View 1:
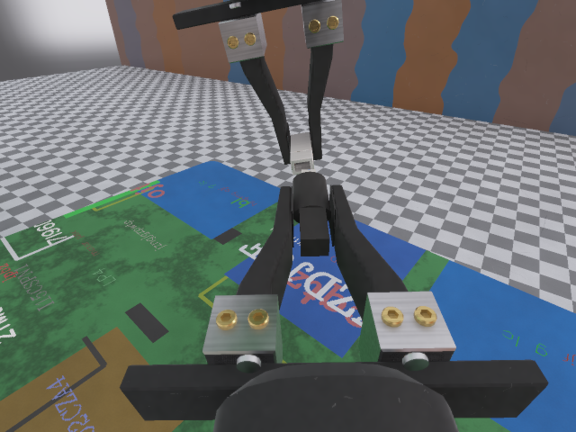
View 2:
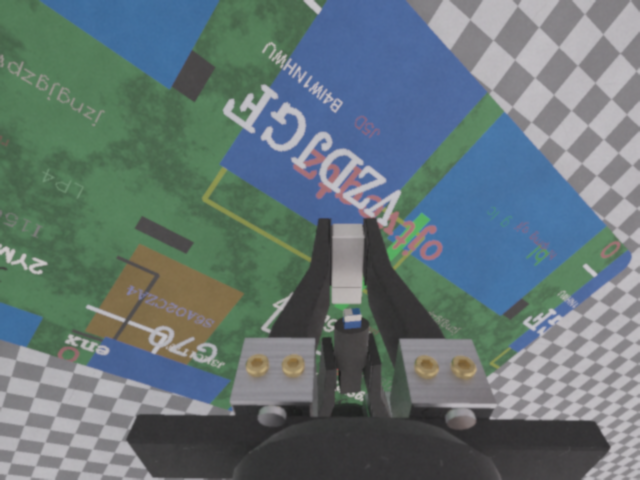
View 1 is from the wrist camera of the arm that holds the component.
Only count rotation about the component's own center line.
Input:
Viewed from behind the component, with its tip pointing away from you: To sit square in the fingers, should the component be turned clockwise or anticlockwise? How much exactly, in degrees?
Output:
0 deg
